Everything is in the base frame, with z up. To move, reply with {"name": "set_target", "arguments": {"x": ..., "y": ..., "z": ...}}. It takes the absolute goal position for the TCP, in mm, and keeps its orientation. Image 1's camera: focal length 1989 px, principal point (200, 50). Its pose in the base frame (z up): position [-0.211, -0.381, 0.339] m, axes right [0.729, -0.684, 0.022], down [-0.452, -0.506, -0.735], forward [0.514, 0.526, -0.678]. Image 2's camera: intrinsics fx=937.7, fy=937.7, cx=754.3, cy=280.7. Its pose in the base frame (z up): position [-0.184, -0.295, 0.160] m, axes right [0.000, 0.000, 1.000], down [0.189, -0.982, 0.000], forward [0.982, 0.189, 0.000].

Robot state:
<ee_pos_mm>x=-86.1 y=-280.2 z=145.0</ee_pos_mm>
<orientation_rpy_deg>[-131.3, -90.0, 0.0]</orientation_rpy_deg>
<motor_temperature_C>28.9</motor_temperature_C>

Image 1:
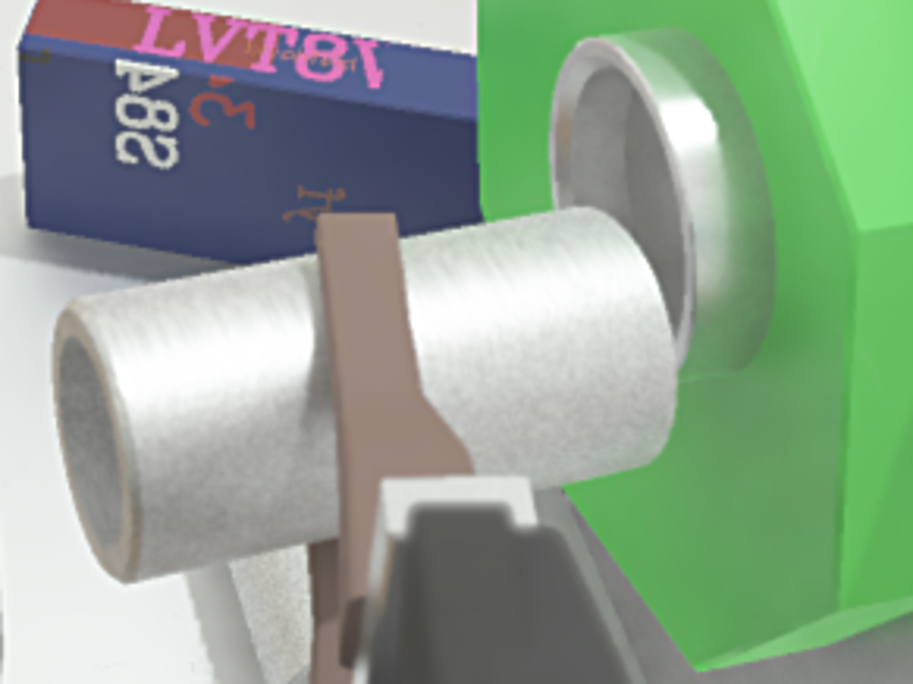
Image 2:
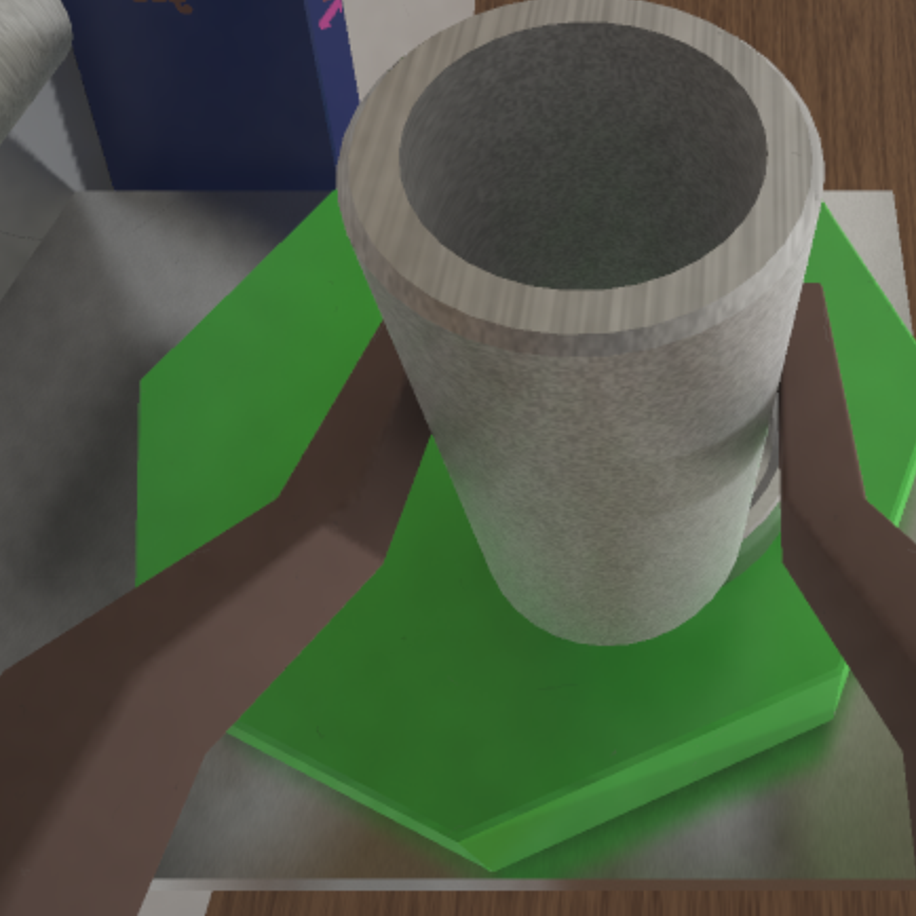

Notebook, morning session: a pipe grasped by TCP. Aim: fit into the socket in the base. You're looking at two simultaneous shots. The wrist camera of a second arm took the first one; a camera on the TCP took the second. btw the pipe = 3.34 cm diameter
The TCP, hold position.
{"name": "set_target", "arguments": {"x": -86.1, "y": -280.2, "z": 145.0}}
